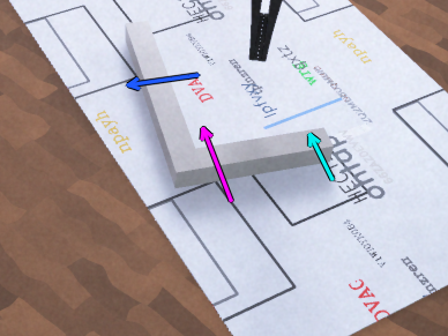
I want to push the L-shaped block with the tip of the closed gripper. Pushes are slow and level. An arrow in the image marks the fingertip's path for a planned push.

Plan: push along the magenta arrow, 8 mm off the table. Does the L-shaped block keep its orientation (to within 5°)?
Yes
